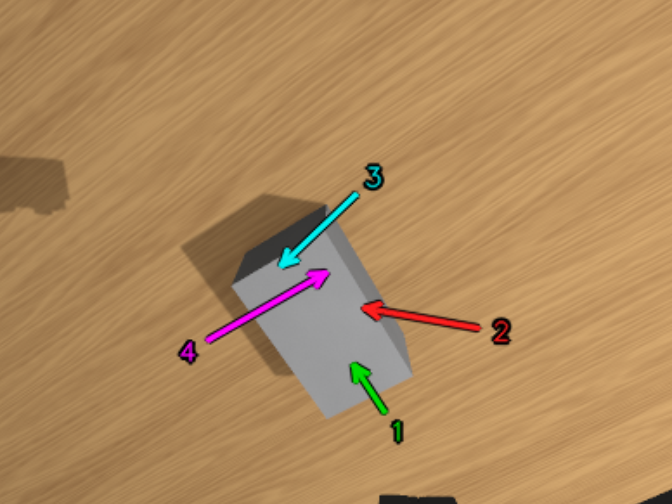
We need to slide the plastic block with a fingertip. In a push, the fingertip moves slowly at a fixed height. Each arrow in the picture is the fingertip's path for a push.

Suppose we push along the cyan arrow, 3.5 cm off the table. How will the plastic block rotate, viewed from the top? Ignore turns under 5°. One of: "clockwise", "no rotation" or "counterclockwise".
counterclockwise
